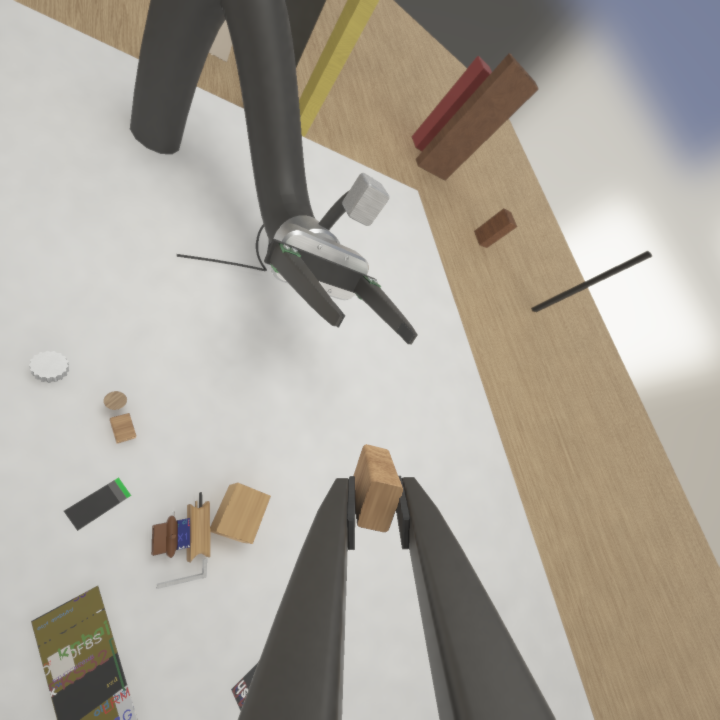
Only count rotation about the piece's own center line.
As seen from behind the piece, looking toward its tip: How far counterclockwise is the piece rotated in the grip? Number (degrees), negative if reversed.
-18

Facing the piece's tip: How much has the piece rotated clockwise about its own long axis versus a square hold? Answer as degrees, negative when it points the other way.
-18

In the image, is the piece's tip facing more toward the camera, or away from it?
Away

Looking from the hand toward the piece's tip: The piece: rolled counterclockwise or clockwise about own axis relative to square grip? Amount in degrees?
18° clockwise

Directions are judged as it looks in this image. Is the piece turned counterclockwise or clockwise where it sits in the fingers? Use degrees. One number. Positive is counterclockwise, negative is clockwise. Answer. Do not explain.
-18
